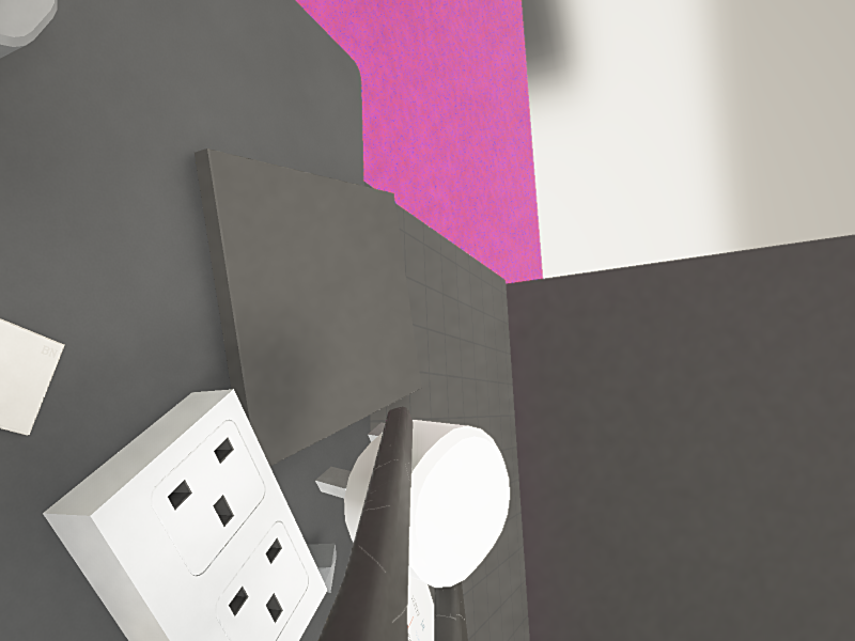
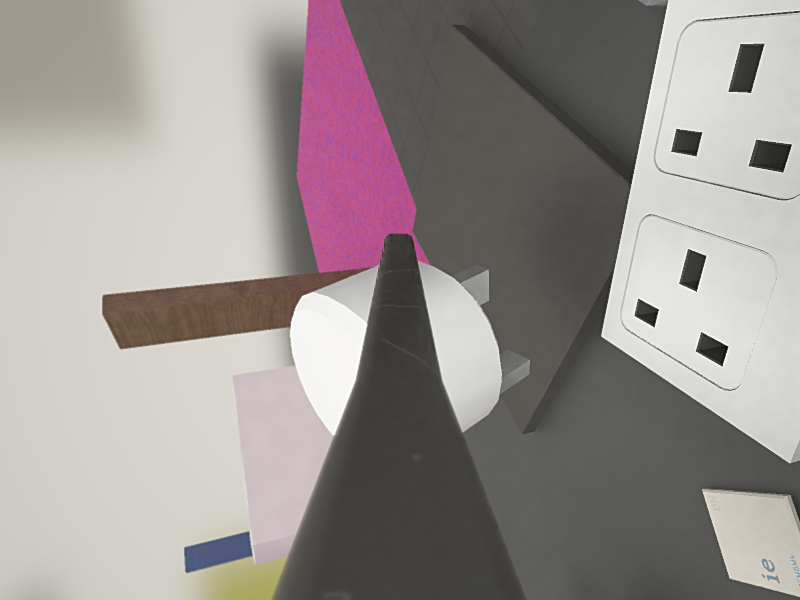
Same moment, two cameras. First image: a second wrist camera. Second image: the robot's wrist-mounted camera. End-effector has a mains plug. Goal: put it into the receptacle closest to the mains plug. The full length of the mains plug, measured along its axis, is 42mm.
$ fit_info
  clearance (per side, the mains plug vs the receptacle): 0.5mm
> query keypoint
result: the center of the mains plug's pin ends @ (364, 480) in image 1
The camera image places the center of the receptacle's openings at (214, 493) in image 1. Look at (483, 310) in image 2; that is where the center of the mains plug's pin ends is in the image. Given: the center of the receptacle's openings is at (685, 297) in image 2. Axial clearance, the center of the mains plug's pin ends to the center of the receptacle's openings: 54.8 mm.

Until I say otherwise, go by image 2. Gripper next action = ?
Tilt the mains plug's rear end 16° toward the top of the picture and 15° to the far side, pivoting on its leading end. Shift the mains plug 3.9 mm toward the bottom of the picture and 6.7 mm to the near side. Then guide it straight in.
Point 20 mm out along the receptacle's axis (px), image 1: (261, 494)
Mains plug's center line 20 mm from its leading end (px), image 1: (407, 490)
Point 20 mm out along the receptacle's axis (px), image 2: (623, 306)
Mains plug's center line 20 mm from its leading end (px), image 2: (422, 343)
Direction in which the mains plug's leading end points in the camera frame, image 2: [0.76, -0.35, 0.55]
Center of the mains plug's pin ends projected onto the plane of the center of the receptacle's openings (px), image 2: (662, 285)
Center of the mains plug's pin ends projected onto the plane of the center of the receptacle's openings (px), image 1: (229, 478)
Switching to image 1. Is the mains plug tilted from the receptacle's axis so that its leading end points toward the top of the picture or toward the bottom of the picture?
Up
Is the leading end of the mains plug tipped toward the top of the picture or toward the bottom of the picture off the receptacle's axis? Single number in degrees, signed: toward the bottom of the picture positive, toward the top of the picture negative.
-9
